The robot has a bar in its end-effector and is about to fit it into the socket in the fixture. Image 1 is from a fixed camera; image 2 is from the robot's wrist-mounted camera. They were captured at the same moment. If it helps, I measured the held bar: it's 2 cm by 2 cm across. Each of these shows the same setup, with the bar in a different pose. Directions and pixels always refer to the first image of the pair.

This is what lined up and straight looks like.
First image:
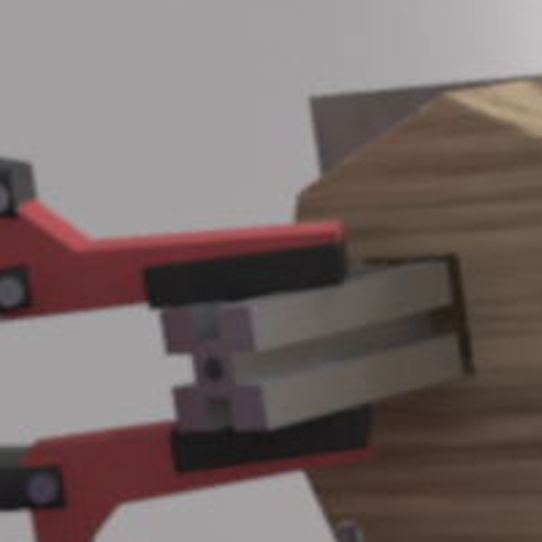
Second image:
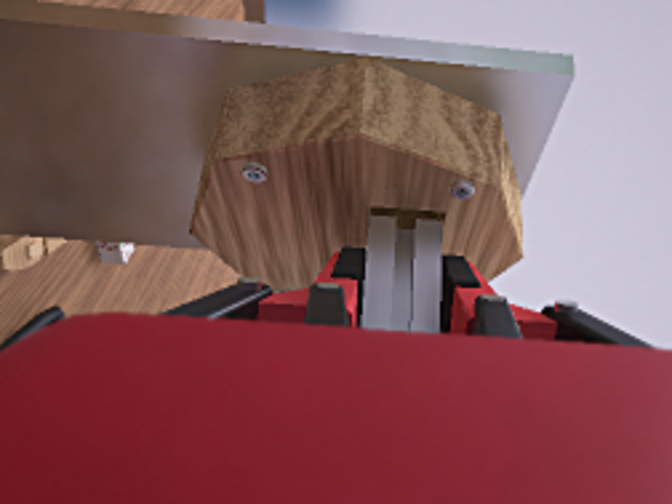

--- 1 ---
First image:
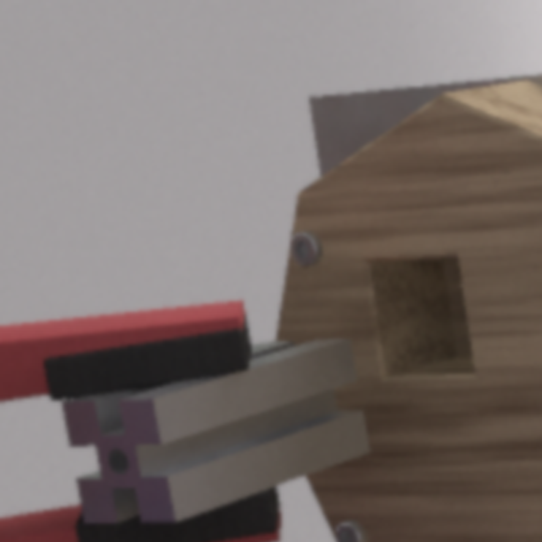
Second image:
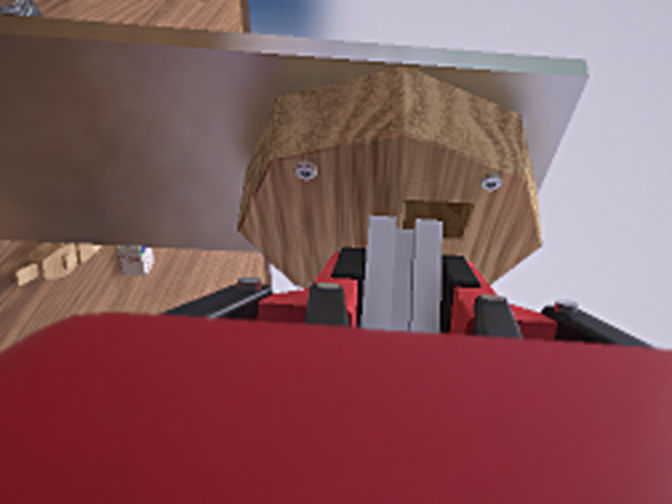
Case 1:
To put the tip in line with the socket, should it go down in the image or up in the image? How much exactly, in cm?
up, 0.87 cm
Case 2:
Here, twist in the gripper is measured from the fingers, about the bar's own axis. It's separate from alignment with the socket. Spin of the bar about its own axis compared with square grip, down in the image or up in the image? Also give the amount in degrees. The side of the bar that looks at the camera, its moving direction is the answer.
0°
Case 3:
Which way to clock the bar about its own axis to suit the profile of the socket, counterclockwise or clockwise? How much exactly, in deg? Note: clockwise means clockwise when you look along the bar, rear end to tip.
0°
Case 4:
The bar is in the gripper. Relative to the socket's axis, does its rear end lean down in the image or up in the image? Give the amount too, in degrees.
down, 2°
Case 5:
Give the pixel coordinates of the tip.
(315, 397)
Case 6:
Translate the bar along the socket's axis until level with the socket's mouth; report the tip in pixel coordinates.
(372, 381)
